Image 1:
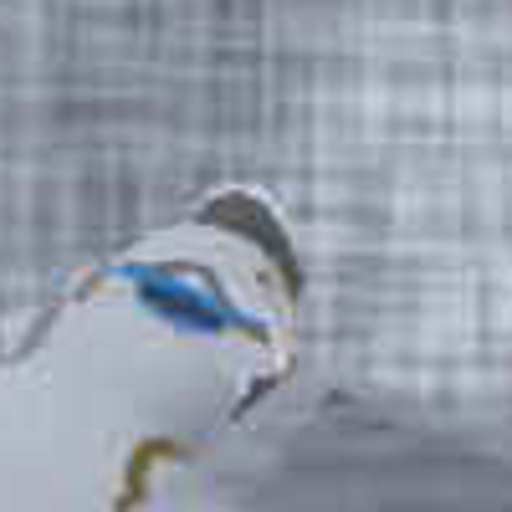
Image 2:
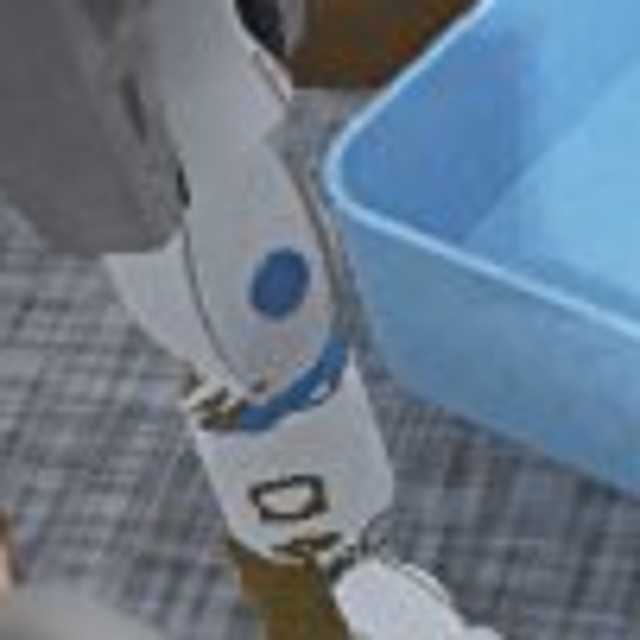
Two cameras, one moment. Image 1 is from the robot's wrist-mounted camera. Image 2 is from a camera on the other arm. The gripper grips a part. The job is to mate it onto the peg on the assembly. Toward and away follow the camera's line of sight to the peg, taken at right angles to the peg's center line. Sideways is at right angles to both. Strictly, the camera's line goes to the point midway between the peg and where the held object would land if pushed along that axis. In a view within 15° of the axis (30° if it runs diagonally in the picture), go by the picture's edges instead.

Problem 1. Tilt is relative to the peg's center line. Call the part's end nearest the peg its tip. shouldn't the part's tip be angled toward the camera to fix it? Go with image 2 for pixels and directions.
no
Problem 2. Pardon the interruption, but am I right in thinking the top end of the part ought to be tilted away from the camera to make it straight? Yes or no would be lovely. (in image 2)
No
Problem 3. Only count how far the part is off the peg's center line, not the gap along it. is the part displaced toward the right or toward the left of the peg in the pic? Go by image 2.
toward the right
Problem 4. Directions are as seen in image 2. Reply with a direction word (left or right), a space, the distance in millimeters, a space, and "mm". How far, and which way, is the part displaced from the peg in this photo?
right 5.6 mm
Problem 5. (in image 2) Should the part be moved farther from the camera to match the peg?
No
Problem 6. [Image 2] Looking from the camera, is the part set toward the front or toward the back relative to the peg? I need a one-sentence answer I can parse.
It is set toward the back.
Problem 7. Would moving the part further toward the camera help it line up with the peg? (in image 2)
Yes
